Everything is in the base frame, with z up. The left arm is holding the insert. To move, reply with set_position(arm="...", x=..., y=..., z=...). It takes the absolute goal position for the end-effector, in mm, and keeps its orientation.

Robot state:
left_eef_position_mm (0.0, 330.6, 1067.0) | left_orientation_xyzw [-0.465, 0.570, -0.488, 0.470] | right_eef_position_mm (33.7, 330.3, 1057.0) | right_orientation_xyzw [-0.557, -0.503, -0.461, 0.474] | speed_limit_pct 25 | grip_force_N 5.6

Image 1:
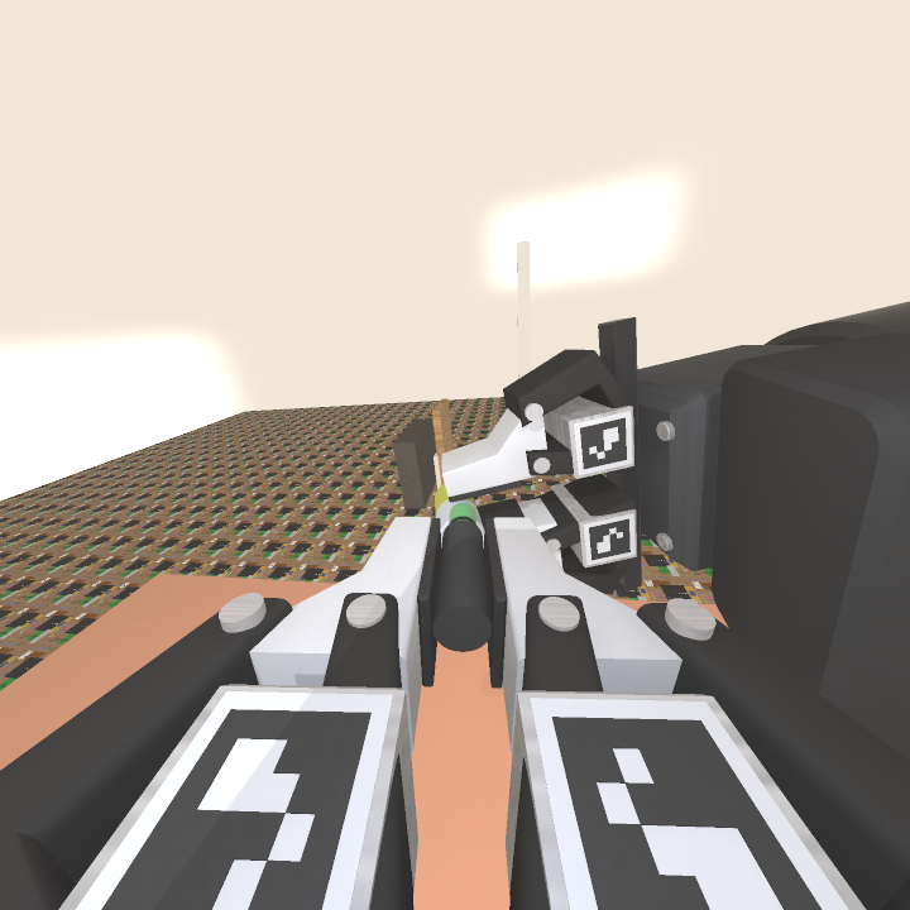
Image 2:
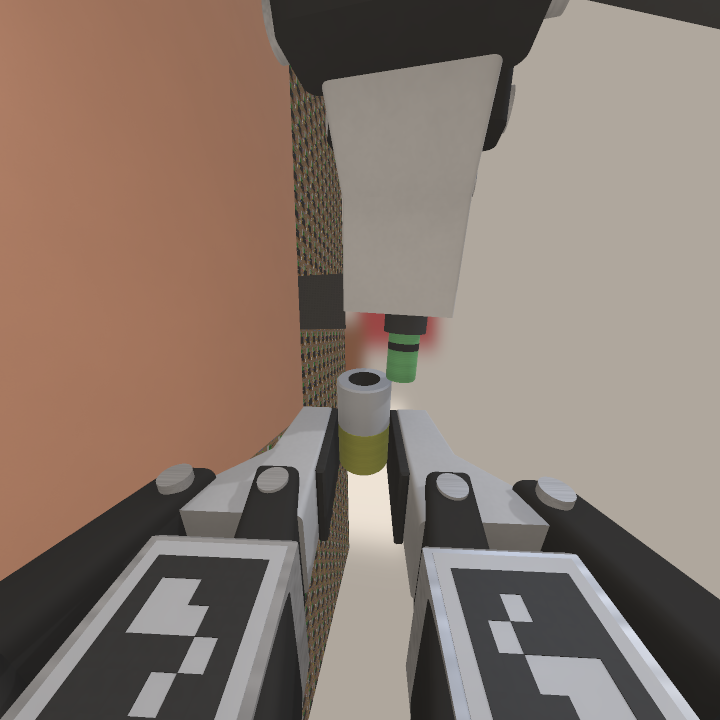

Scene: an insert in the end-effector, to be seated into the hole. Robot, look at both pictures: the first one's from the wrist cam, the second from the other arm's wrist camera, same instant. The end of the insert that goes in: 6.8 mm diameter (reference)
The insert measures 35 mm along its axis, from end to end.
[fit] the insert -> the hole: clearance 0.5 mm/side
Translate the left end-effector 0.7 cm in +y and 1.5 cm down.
set_position(arm="left", x=0.0, y=337.6, z=1052.0)

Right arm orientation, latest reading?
[-0.557, -0.503, -0.461, 0.474]
